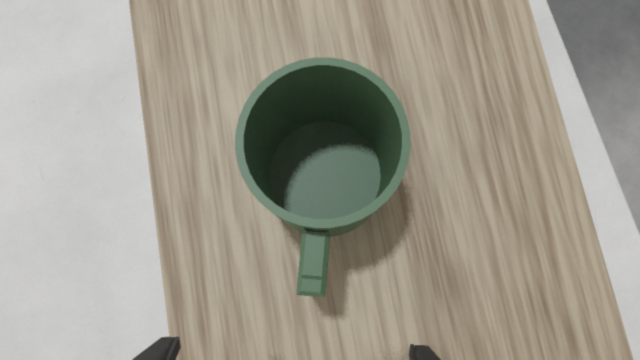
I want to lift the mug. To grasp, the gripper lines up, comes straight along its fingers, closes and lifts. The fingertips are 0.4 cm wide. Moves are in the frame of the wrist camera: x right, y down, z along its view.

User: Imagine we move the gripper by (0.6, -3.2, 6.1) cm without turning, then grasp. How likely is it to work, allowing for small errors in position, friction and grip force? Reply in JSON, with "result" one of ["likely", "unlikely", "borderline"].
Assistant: {"result": "borderline"}

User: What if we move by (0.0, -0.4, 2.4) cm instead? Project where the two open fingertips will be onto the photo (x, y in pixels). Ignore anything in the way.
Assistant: (202, 305) and (395, 311)

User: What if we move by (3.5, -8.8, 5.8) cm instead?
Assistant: (306, 84) and (464, 86)

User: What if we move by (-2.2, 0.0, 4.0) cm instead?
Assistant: (155, 303) and (329, 308)

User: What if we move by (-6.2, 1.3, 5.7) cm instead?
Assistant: (76, 324) and (233, 329)

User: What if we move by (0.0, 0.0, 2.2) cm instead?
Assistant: (200, 317) and (396, 324)
